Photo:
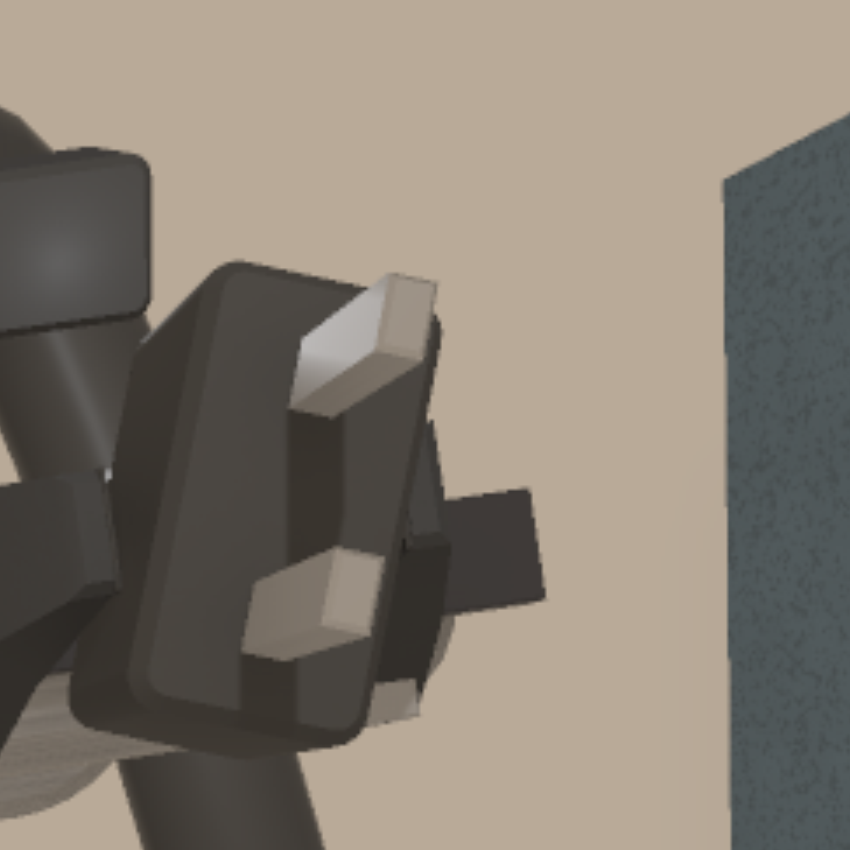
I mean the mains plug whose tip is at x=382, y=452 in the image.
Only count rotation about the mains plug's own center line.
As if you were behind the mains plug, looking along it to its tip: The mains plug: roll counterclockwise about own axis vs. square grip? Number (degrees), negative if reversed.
19.9
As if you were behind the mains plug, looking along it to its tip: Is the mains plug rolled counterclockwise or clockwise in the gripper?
Counterclockwise
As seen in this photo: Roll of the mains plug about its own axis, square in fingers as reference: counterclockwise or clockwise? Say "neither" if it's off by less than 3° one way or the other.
Clockwise
